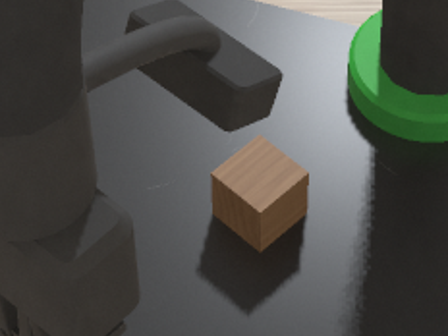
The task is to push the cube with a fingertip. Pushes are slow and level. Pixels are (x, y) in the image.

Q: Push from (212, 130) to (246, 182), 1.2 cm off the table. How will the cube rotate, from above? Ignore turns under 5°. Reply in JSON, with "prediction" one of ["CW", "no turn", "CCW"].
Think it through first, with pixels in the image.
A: In the image, it goes mostly down.
The center of mass is at (259, 193). Projected to the push's height, it's at (259, 200).
The push's line passes through the center of mass.
Pushing down, through the center of mass, slides it with almost no turn.
Answer: {"prediction": "no turn"}
